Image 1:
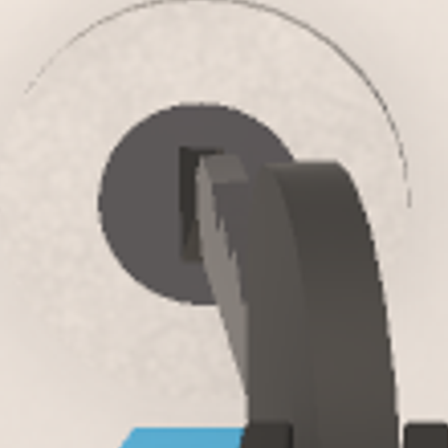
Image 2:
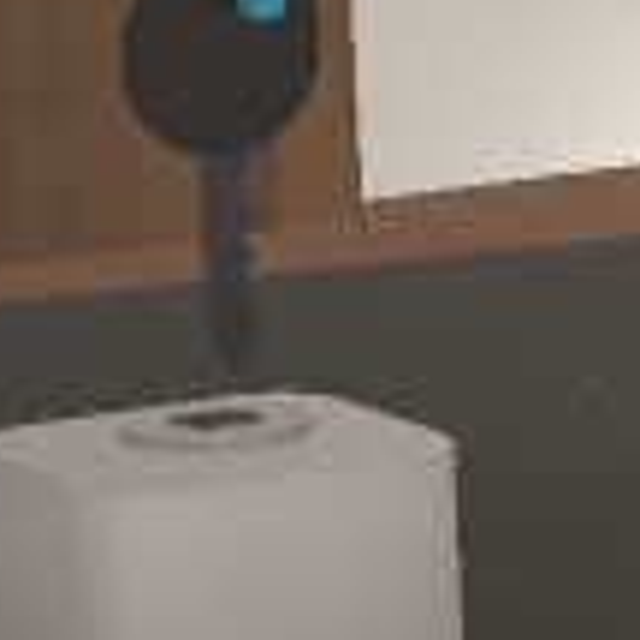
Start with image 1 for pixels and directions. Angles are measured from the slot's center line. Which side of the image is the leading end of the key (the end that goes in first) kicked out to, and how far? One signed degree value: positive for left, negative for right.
10°
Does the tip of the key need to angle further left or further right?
Further right
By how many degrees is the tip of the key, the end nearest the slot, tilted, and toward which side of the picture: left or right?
10° to the left
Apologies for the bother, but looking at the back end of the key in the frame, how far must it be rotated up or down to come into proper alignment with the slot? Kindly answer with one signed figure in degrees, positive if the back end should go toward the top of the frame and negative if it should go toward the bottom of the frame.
+4°
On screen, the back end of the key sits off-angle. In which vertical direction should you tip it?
Up
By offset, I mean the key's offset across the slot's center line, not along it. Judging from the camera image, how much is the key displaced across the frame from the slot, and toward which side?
1.2 mm toward the right
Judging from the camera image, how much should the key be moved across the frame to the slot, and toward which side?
1.2 mm toward the left
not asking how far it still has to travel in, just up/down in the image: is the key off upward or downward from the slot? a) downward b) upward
b
